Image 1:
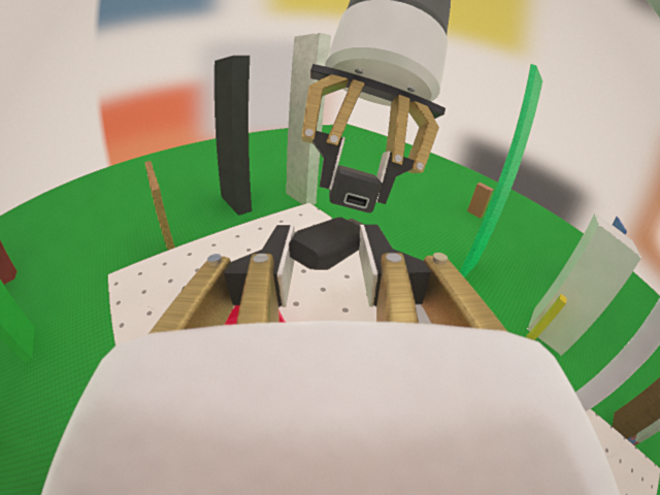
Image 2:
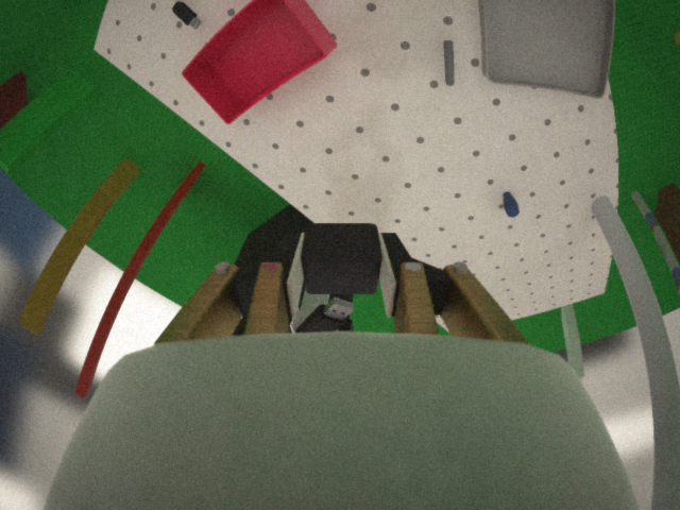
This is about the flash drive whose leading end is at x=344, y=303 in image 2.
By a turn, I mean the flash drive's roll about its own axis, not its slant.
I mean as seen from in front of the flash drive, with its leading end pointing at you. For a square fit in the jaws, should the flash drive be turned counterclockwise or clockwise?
Clockwise

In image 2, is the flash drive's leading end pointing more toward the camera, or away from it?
Toward

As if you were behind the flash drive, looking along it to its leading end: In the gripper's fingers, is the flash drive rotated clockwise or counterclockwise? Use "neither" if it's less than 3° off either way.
Clockwise
